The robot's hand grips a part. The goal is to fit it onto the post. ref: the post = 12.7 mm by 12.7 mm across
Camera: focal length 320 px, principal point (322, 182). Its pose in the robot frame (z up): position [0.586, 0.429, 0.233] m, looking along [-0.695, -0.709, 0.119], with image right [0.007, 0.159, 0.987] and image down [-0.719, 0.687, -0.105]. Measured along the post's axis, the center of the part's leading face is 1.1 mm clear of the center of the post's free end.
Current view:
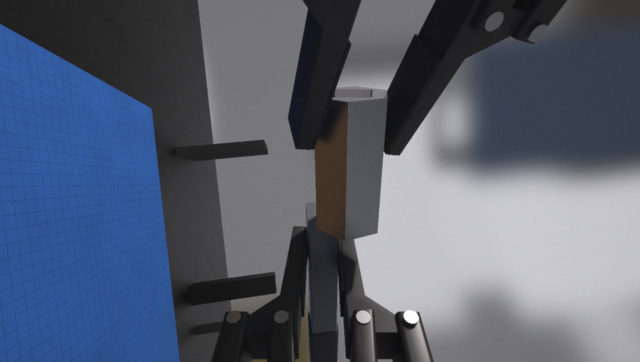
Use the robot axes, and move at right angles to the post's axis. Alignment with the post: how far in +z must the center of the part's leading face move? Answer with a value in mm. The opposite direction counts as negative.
-8.4
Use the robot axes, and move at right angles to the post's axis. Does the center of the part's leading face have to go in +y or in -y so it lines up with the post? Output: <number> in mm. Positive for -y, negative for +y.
10.2
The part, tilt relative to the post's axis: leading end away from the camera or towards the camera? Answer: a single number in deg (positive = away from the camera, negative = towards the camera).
-4.4
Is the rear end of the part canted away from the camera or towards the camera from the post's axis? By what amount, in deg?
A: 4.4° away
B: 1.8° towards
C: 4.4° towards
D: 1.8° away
A
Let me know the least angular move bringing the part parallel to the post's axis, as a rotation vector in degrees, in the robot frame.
[0, 0, 4]
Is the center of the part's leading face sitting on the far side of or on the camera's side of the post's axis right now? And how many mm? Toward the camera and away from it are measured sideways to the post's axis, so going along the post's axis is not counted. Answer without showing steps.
Camera's side, 8.6 mm
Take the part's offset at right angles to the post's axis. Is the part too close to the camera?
Yes.
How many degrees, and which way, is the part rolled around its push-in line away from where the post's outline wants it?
16.1° clockwise.
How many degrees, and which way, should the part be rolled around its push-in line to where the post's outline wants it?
16.1° counterclockwise.
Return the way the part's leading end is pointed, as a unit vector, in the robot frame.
[-0.95, 0.30, -0.03]
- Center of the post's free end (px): (322, 210)
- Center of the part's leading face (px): (348, 221)
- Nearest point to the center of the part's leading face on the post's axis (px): (322, 208)
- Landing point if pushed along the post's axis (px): (348, 224)
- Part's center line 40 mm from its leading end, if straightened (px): (352, 121)
